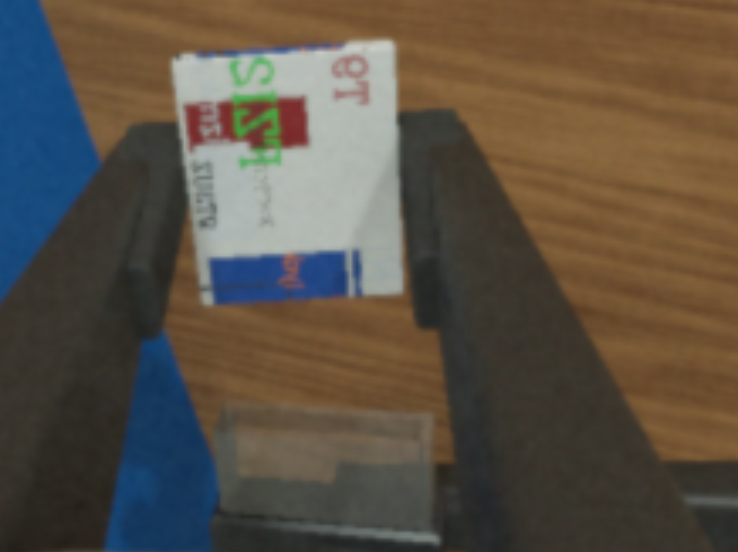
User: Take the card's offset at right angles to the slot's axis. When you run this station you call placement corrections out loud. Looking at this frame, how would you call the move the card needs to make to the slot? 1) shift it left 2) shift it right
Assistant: 2
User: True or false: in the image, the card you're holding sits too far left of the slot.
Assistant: True
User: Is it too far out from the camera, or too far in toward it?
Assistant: Too far in toward the camera, 6.4 mm.
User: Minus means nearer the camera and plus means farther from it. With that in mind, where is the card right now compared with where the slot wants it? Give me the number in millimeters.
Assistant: -6.4 mm
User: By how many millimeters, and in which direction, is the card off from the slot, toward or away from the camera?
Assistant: 6.4 mm toward the camera
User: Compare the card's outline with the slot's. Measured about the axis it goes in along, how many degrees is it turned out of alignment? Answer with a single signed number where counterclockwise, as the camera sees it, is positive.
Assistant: +11 degrees
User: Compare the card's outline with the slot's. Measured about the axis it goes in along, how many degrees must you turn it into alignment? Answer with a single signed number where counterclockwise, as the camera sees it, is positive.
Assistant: -11 degrees
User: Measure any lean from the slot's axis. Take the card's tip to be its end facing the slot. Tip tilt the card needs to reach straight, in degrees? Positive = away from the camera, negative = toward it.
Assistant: -2°
